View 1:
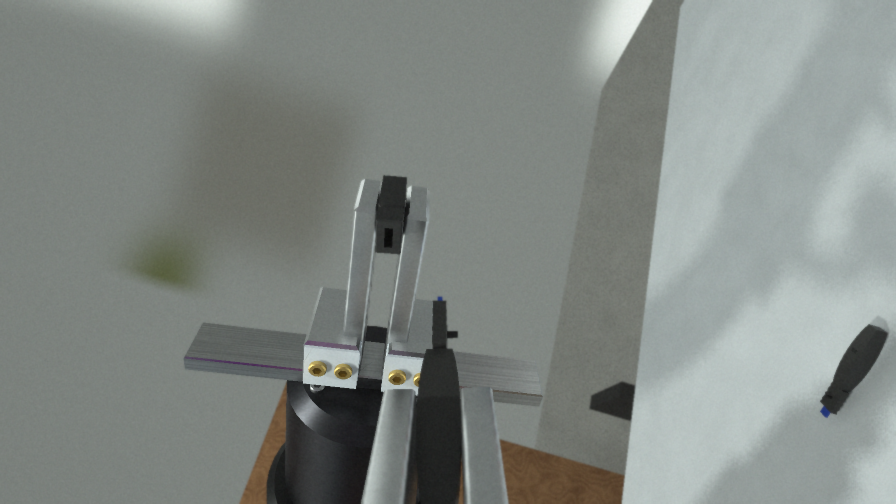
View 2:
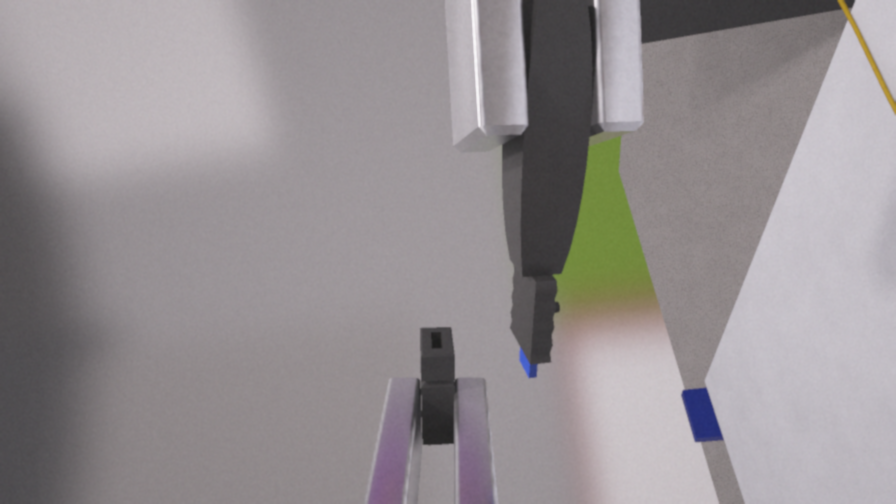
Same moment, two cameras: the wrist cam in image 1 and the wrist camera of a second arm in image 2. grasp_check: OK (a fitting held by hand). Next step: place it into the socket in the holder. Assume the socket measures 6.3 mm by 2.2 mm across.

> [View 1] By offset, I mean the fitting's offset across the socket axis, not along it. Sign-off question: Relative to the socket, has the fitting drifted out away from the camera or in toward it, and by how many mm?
Out away from the camera, 17.8 mm

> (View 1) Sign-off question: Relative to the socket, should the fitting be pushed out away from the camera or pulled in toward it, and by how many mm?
In toward the camera, 17.8 mm

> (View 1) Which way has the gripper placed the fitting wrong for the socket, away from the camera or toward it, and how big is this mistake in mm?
Away from the camera, 17.8 mm.

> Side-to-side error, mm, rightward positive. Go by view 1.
14.9 mm

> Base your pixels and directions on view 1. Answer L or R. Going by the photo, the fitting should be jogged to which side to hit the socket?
L

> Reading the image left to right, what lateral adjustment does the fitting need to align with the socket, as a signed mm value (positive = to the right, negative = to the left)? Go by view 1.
-14.9 mm

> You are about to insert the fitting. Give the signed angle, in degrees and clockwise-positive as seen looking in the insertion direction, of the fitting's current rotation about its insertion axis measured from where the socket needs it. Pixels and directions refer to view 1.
-7°

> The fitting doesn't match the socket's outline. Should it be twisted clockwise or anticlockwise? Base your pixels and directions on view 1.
clockwise
